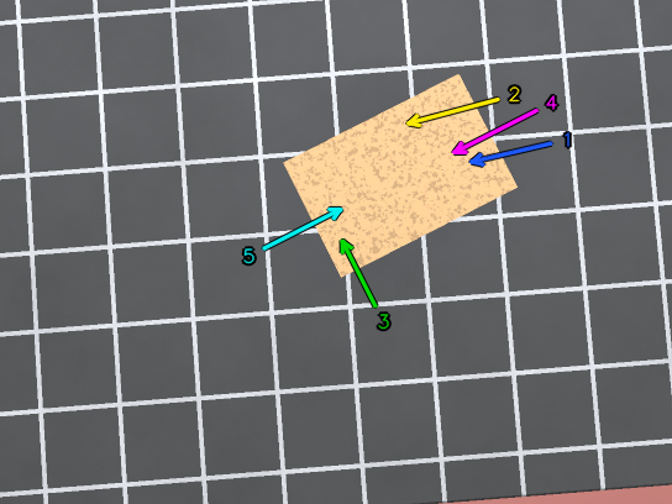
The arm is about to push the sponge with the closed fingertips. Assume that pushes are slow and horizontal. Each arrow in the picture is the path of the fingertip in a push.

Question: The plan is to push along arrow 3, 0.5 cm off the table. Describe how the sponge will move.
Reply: It slides, and turns clockwise by about 20° (seen from above).
